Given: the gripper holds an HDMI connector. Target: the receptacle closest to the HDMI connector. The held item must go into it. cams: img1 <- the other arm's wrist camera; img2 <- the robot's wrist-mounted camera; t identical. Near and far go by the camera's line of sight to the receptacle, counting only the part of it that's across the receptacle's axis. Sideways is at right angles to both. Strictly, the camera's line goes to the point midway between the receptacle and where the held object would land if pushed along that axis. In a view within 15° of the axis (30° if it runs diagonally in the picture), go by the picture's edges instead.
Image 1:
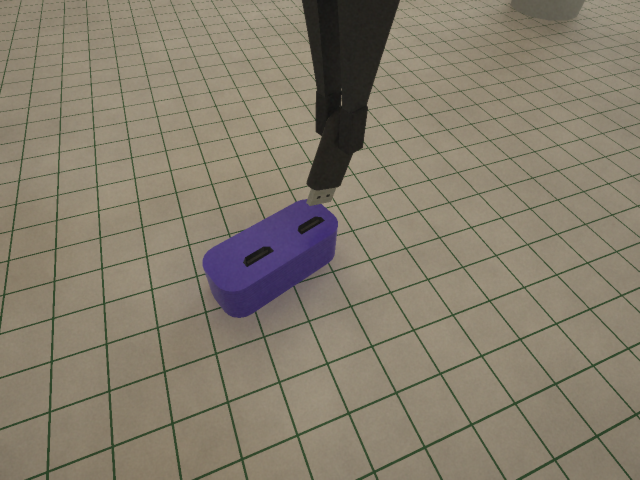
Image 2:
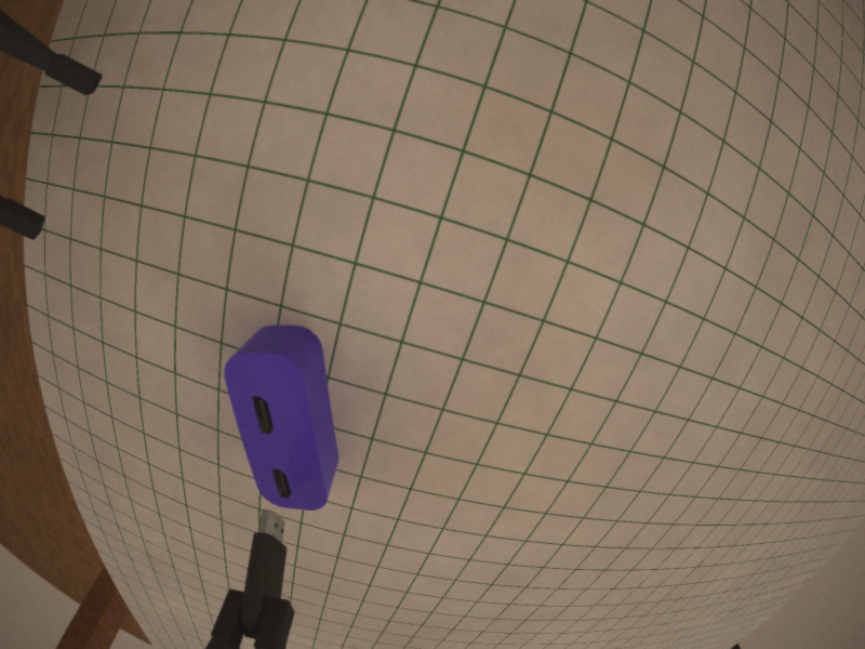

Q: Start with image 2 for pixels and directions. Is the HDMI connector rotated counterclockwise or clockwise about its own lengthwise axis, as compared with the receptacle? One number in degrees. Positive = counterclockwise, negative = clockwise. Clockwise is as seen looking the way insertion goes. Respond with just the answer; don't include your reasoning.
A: 0.5
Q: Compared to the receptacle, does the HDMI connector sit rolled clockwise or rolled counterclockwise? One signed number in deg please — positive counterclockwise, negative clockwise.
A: 0.5
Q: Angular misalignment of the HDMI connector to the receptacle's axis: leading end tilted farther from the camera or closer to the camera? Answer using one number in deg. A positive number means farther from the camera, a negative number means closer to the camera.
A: -19.1
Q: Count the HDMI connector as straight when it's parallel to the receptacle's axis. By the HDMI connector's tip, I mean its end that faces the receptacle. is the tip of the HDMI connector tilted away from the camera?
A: no
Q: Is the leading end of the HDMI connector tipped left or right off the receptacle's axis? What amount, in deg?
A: Left, 11.1 degrees
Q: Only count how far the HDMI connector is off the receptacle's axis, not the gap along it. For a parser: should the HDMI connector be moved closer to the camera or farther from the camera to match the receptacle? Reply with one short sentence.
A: It should be moved closer to the camera.
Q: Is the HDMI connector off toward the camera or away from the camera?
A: away from the camera
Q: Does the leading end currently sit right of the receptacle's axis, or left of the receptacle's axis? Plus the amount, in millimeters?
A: Right, 2 mm
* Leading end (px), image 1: [317, 201]
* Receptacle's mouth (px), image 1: [310, 224]
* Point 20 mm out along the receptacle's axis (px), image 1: [310, 194]
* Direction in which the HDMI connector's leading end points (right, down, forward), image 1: [-0.30, 0.78, 0.55]
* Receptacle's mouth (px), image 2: [282, 484]
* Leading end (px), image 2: [275, 516]
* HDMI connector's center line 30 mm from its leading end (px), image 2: [262, 598]
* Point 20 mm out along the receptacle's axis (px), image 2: [265, 523]
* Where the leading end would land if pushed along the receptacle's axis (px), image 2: [285, 492]
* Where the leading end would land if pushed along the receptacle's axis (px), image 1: [316, 220]
